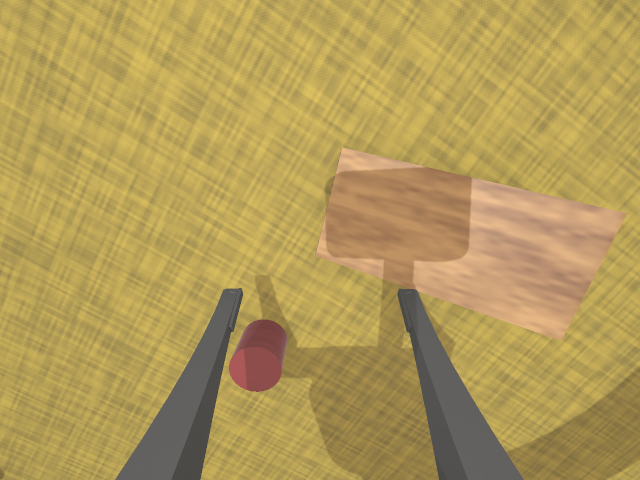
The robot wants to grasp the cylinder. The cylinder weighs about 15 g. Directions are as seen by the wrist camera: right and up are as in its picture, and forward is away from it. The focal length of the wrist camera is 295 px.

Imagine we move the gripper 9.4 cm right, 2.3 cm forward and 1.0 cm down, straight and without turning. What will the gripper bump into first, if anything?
The wedge

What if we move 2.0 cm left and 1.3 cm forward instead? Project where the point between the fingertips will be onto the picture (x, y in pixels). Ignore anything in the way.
(281, 287)

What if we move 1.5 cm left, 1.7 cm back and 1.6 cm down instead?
(284, 335)

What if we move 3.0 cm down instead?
(320, 353)

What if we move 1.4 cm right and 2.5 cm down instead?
(350, 343)

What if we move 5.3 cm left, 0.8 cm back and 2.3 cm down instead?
(200, 345)
